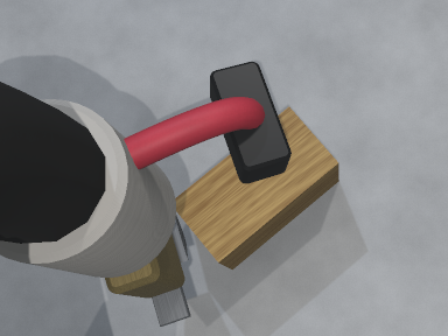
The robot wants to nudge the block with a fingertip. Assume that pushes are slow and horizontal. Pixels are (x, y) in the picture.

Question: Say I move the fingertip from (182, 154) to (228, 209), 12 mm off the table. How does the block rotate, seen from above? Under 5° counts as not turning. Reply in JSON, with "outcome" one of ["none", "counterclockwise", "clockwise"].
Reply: {"outcome": "counterclockwise"}
